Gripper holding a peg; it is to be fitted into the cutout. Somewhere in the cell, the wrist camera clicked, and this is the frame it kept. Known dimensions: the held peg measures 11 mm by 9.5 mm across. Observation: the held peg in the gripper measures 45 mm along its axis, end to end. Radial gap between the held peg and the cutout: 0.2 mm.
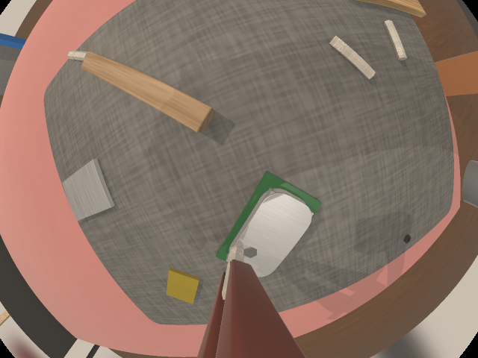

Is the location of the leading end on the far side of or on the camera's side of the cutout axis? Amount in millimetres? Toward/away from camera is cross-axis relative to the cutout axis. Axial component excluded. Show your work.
Leading end at (237, 250), cutout at (250, 252)
Gap along the axis ≈ 4.8 mm
Pushed straight in, it lands at (237, 247)
Its miss has a component of 4.8 px towards the camera
Scale that way ≈ 1.03 px/mm
Offset = 4.8 / 1.03 = 4.7 mm
Answer: Camera's side, 4.7 mm
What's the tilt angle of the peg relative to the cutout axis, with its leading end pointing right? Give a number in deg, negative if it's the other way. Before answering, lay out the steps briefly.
Leading end at (237, 250)
10 mm back along its center line: (236, 259)
If it were straight, that would be at (236, 259)
The difference has a component of 0.3 px left
At about 1.46 px/mm, that's 0.3 / 1.46 = 0.2 mm
Its back end leans asin(0.2 / 10) = 1° that way, so its leading end points right
Answer: +1
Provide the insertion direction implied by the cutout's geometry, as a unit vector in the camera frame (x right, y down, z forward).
[0.06, -0.21, 0.98]
